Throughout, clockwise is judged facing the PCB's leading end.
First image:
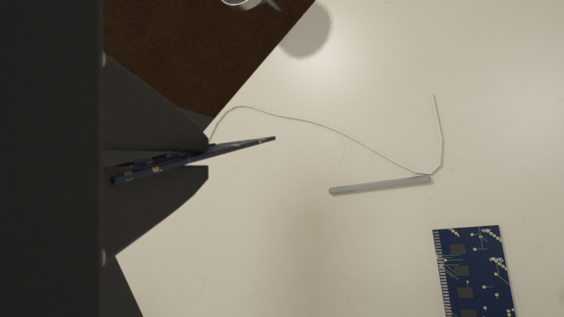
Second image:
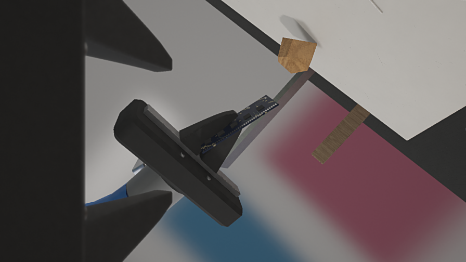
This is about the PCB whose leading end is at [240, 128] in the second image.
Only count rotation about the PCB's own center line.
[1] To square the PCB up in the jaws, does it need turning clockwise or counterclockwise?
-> counterclockwise
